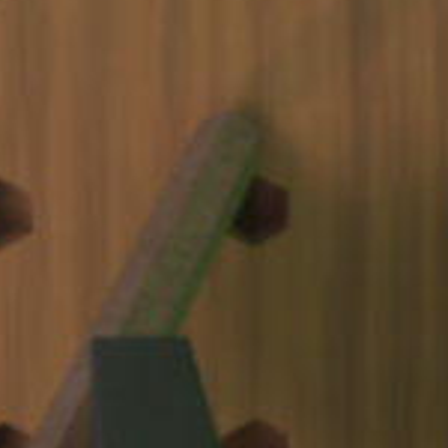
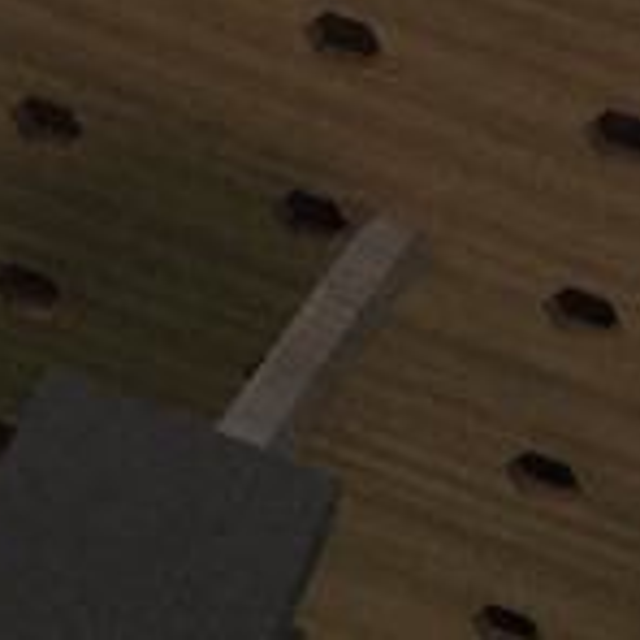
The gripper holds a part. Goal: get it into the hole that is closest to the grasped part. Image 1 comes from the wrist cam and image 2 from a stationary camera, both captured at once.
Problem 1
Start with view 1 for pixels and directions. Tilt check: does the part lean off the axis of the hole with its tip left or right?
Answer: Right
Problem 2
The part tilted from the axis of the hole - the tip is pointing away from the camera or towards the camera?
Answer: Towards
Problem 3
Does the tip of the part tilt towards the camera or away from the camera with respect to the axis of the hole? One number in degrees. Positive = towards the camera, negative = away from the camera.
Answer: 3
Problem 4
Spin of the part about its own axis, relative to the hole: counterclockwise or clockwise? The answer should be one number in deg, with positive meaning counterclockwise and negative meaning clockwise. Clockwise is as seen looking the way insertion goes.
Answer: -2
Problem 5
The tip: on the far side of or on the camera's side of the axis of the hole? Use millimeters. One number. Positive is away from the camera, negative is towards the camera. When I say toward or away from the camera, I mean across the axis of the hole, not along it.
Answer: -5.5
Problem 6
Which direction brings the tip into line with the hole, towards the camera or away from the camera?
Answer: Away
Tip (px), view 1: (231, 138)
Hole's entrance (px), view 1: (253, 210)
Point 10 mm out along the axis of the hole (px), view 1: (264, 285)
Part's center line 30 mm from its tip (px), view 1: (94, 411)
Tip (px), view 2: (393, 244)
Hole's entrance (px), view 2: (312, 220)
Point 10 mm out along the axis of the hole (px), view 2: (257, 341)
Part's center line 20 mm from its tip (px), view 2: (276, 410)
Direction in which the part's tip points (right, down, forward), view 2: [0.38, -0.32, 0.87]
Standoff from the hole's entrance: 0.8 mm
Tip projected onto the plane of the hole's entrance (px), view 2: (397, 235)
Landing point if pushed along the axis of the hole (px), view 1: (230, 133)
